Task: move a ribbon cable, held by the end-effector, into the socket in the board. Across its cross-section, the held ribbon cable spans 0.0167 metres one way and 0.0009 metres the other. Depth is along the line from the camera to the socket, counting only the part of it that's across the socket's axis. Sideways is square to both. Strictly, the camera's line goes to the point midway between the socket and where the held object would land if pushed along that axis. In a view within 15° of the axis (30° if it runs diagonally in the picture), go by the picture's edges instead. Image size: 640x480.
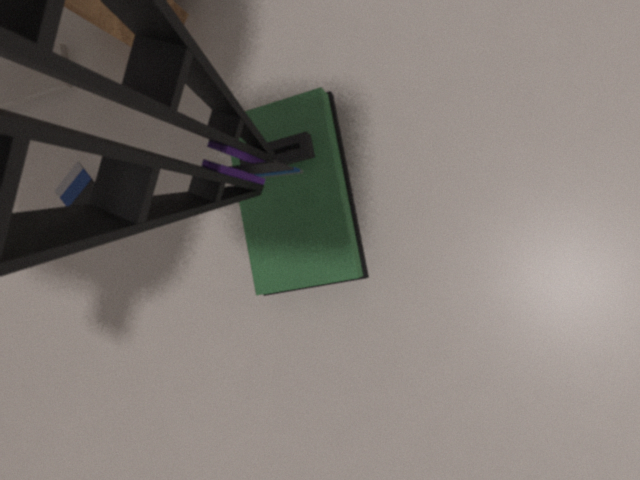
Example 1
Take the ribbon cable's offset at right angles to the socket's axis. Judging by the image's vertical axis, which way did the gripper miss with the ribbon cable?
Down

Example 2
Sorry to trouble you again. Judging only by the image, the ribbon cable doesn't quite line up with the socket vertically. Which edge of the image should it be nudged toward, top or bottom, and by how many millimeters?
Top, 5.7 mm

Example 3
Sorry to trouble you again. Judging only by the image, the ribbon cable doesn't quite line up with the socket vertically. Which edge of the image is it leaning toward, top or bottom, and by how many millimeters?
Bottom, 5.7 mm

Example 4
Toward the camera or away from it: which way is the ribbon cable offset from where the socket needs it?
Toward

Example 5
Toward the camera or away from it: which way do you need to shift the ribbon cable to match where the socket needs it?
Away

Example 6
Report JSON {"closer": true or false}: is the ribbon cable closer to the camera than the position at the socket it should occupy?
{"closer": true}

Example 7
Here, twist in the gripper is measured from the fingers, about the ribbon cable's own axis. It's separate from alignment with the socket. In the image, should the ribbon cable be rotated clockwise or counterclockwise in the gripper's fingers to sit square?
clockwise

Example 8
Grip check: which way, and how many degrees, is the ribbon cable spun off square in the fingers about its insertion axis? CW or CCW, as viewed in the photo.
CCW 24°

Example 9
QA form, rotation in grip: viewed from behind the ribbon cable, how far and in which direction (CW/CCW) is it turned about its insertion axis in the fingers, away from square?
24° CCW

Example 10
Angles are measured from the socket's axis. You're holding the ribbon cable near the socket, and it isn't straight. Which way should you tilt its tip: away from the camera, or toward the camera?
toward

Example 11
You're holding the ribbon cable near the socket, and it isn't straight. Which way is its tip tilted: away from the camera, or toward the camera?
away

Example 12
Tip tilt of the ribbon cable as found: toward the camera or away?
As found, the tip is tilted 5° away from the camera.

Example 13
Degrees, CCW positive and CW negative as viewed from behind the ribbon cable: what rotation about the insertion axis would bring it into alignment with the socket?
7°
